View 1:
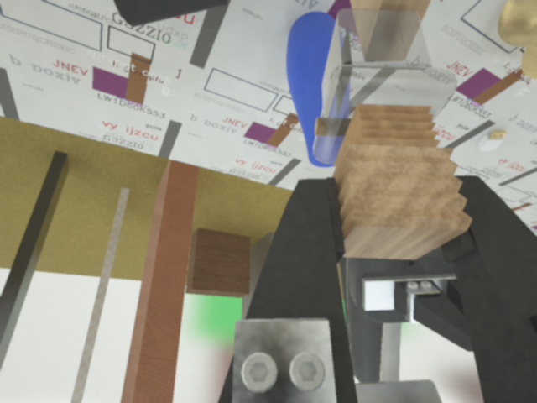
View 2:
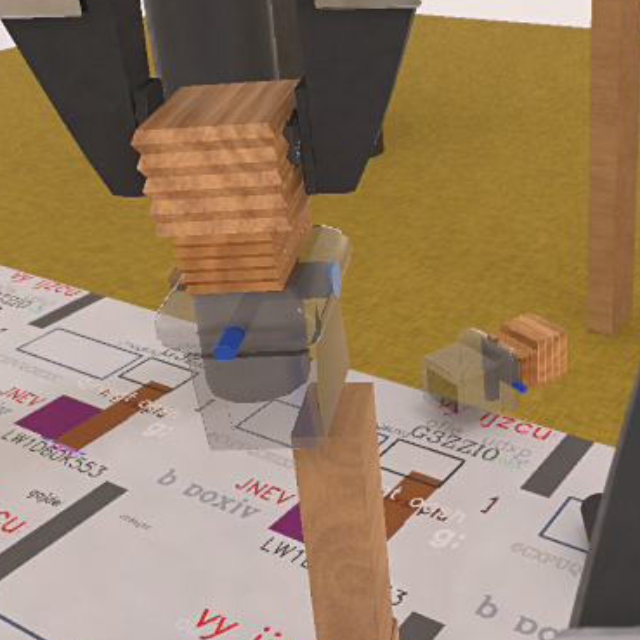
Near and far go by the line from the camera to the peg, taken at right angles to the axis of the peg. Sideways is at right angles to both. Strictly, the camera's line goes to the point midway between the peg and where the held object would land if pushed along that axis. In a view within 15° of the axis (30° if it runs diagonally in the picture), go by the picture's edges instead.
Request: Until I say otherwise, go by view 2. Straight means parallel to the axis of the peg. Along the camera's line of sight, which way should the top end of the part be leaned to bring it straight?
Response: Away from the camera

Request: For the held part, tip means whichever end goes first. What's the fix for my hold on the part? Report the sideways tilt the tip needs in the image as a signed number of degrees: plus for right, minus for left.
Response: -3°

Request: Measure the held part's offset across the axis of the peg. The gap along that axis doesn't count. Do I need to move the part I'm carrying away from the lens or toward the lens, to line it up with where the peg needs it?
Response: I need to move it away from the lens.

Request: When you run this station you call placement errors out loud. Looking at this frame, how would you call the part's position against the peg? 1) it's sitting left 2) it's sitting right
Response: 1
